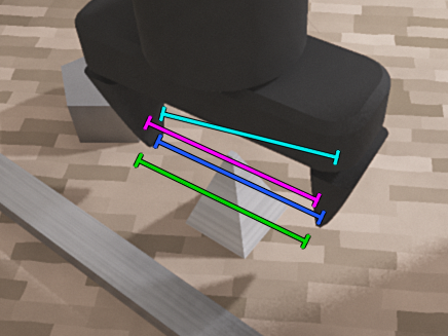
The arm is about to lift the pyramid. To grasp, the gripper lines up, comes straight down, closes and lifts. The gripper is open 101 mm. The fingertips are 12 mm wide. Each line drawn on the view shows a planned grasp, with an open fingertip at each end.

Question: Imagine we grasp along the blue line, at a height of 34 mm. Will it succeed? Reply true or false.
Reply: true
